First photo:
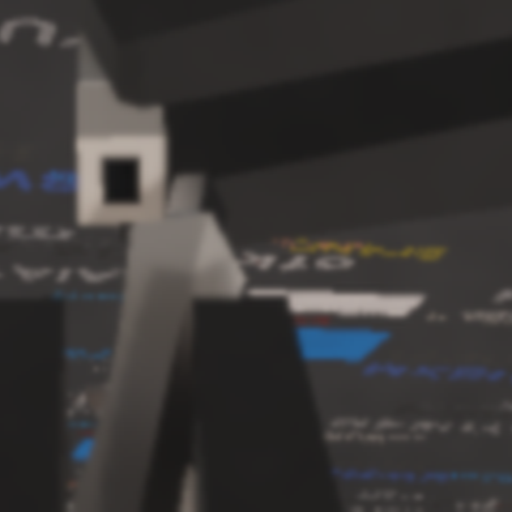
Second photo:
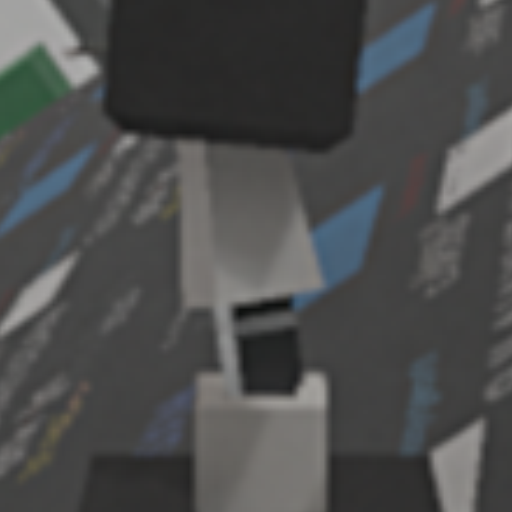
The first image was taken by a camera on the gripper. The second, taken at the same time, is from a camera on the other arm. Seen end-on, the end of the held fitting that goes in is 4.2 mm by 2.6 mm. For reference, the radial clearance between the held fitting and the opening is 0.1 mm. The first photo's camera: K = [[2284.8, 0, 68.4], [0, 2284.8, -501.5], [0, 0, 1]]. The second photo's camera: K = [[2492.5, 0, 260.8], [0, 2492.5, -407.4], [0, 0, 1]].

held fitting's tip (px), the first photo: (201,193)
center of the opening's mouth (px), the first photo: (121,180)
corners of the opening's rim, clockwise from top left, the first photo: (102,157), (139,156), (140,203), (103,204)
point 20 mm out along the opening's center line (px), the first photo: (125,371)
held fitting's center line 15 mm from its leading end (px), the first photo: (164,355)
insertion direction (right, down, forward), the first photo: [0.01, -0.38, 0.92]
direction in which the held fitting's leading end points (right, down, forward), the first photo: [0.23, -0.51, 0.83]
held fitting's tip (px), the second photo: (266,391)
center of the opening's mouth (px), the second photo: (261,390)
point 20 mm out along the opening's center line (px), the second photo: (261,75)
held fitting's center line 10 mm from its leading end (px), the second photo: (242,224)
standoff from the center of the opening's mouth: 2 mm
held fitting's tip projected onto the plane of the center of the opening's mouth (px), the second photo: (266,423)
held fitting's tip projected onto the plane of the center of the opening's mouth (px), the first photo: (200,176)

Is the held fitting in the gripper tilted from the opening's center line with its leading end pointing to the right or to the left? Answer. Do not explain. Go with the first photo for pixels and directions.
right

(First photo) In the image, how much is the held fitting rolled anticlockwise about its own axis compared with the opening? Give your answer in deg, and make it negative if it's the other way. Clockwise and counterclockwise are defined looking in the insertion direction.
22

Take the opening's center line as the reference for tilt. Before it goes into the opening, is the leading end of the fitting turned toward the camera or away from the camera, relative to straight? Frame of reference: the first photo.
toward

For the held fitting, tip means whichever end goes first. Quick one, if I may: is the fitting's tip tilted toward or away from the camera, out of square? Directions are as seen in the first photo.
Toward

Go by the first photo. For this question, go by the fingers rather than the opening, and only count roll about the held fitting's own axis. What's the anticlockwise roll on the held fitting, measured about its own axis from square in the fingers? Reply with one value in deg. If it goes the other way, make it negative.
23

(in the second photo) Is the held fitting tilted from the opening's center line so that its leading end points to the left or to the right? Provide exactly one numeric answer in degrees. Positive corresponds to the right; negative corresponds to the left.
8

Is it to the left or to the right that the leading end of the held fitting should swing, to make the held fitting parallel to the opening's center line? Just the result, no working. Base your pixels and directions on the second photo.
left

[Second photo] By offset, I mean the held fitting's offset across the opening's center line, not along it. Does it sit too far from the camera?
No.

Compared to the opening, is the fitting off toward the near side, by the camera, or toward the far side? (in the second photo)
Toward the near side, 6 mm.
